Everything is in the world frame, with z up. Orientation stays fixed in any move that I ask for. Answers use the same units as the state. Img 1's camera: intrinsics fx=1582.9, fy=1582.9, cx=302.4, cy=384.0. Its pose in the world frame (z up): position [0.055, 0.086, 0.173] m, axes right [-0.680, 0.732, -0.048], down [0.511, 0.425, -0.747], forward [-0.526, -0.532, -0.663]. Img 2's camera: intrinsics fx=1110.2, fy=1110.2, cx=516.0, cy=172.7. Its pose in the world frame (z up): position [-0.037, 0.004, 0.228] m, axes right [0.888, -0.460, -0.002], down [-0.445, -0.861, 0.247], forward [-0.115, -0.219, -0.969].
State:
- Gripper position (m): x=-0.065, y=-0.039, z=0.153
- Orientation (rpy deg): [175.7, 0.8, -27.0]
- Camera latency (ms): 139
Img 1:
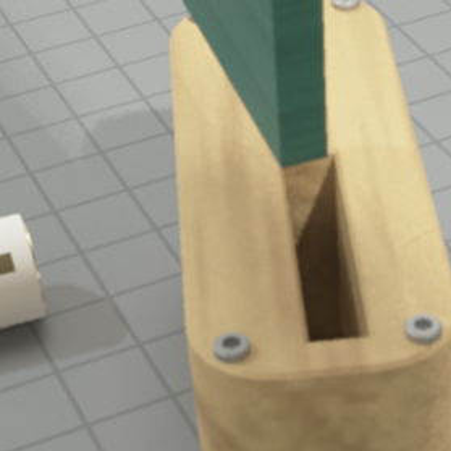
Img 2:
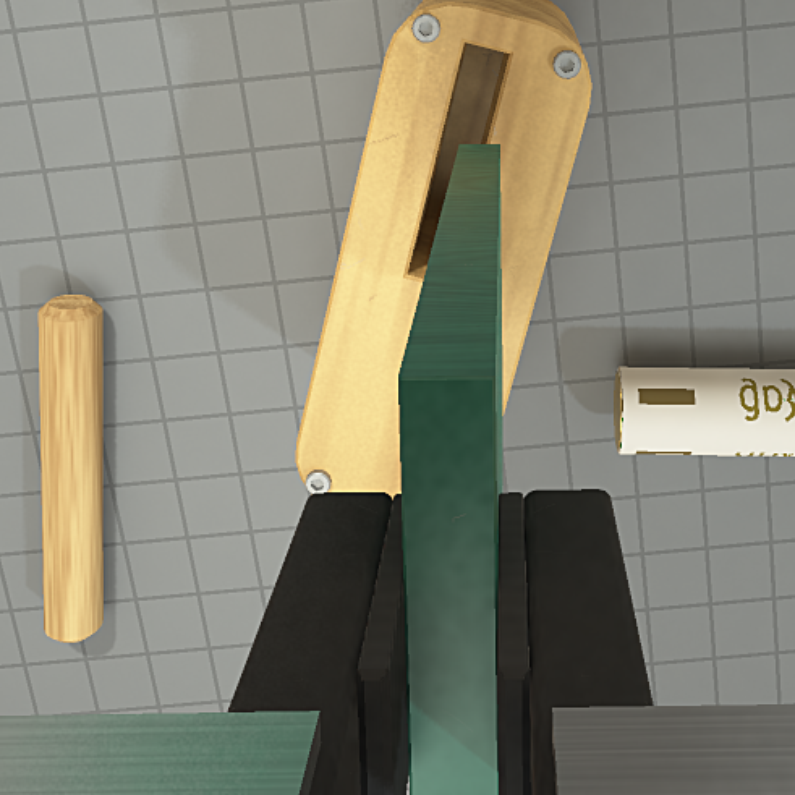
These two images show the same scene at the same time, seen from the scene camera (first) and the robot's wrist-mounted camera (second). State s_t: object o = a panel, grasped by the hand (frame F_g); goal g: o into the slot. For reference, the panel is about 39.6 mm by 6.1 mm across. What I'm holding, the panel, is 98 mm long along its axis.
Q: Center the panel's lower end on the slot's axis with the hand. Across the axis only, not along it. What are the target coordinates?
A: x=-0.064, y=-0.027, z=0.153

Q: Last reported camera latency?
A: 139 ms
